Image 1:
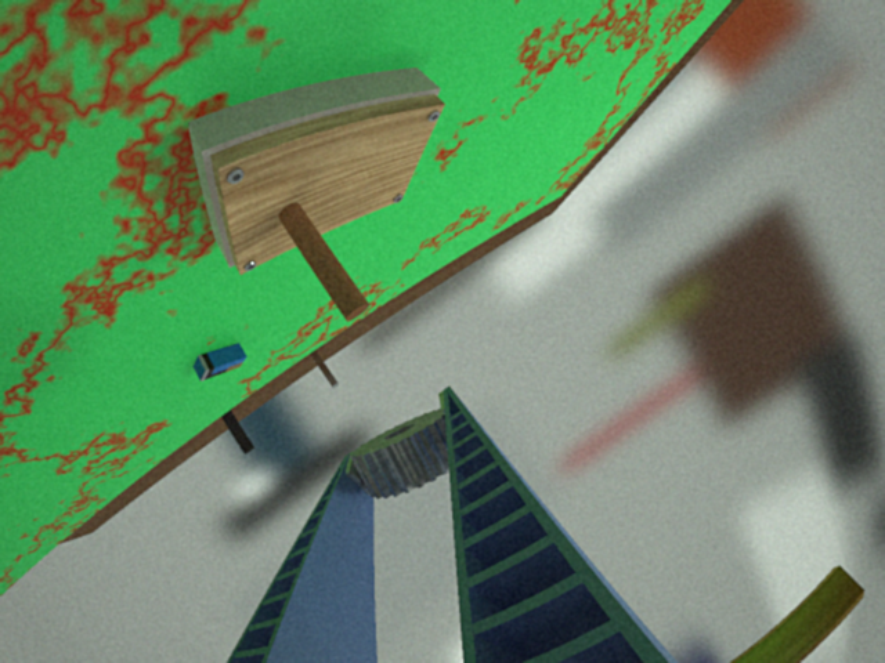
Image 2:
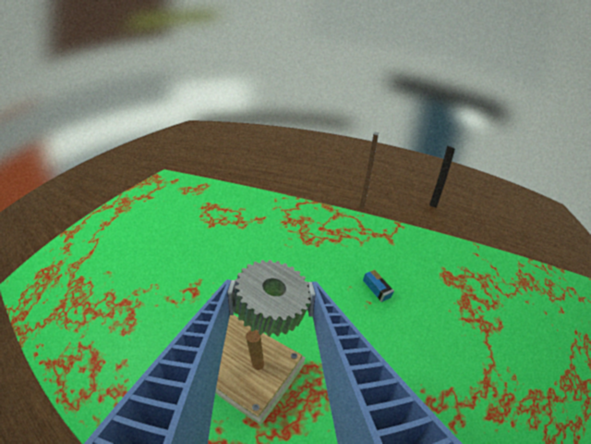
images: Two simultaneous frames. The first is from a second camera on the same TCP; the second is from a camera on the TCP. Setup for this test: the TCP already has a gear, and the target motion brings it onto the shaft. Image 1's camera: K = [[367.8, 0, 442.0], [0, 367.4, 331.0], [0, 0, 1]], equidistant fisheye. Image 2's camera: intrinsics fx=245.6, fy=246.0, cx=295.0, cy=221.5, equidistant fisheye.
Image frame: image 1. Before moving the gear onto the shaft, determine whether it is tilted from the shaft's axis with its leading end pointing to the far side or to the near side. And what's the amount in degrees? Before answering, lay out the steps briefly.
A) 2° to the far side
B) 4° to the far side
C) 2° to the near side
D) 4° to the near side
If it were straight, the gear would be seen about 94° from end-on
It's seen about 98° from end-on
Its tail end leans 98 - 94 = 4° to the far side, so its leading end points to the near side
Answer: D

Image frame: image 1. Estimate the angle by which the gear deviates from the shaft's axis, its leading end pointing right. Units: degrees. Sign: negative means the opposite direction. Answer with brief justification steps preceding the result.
Leading end at (399, 431)
10 mm back along its center line: (411, 455)
If it were straight, that would be at (416, 453)
The difference has a component of 5.1 px left
At about 2.7 px/mm, that's 5.1 / 2.7 = 1.9 mm
Its tail end leans asin(1.9 / 10) = 11° that way, so its leading end points right
Answer: +11

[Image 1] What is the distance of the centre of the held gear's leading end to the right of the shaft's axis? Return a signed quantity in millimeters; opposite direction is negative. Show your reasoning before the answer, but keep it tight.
Leading end at (399, 431), shaft at (358, 312)
Gap along the axis ≈ 45.2 mm
Pushed straight on, it lands at (328, 332)
Its miss has a component of 35.8 px left
Scale that way ≈ 2.64 px/mm
Offset = 35.8 / 2.64 = 13.6 mm
Answer: -13.6

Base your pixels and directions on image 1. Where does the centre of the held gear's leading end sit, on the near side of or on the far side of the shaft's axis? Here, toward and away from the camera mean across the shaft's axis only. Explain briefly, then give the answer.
Image 1: leading end at (399, 431), shaft at (358, 312)
Image 2: leading end at (268, 305), shaft at (253, 336)
Let g be the gap along the axis, d the offset away from image 1's camera, and s the offset to the right in image 1
s ≈ -13.6 mm
In image 1 it looks 43.3 mm out along the axis: 0.97 g + 0.25 d + 0.01 s = 43.3
In image 2 it looks 16.0 mm out along the axis: 0.5 g + 0.77 d + 0.4 s = 16.0
Solving: g = 45.2 mm, d = -1.5 mm
Answer: near side

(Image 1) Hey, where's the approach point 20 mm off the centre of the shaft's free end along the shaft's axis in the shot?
(388, 354)

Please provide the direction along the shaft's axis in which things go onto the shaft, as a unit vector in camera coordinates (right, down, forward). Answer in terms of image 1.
[-0.60, -0.80, 0.07]

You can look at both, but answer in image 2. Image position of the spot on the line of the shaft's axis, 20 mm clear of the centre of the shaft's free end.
(250, 321)

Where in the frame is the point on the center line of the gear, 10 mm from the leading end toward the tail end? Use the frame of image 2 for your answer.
(272, 294)

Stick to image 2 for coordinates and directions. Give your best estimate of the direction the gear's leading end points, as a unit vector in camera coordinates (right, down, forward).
[-0.25, 0.81, 0.53]

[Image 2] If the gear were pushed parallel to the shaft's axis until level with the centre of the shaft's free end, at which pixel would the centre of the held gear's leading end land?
(270, 342)

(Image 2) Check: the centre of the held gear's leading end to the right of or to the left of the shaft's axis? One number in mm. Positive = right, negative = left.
+11.9
